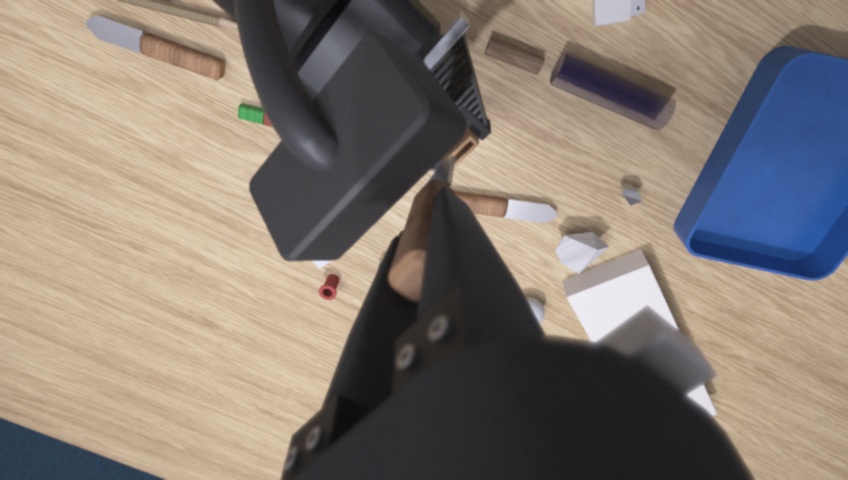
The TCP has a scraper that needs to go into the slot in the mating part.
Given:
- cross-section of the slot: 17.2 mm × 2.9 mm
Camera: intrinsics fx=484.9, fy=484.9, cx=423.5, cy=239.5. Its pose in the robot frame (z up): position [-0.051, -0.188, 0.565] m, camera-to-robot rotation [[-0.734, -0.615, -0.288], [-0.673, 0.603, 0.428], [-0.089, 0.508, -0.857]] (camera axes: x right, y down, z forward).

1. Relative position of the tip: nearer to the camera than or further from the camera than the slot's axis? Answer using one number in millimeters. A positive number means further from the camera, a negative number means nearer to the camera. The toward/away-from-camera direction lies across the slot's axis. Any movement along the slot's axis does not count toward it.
-4.4
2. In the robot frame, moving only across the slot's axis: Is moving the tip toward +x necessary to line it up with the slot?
No
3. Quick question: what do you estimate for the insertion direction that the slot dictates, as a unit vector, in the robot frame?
[-0.02, 0.00, -1.00]
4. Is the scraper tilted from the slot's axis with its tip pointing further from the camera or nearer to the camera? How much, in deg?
3° further
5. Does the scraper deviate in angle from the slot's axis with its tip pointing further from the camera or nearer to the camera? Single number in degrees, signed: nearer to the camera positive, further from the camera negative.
-3
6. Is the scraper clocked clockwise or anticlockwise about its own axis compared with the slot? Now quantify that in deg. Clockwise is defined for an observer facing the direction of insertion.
3° anticlockwise
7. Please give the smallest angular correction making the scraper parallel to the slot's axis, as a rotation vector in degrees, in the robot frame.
[-2, -2, 0]
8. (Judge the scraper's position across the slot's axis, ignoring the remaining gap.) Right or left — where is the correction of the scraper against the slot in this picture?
Right
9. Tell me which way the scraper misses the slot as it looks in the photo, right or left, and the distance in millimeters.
Left, 7.4 millimeters
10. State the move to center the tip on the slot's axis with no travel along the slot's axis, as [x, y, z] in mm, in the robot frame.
[-8.5, -0.8, 0.2]
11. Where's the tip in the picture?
[442, 164]
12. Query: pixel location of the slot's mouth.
[459, 154]
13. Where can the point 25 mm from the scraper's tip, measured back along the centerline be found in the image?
[438, 184]
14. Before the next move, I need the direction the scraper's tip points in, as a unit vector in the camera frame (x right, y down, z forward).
[0.10, -0.45, 0.89]
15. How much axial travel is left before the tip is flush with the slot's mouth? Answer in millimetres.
28.1 mm
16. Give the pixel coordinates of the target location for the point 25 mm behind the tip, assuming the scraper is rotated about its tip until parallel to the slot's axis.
[438, 187]
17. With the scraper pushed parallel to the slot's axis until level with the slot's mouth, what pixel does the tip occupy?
[446, 143]
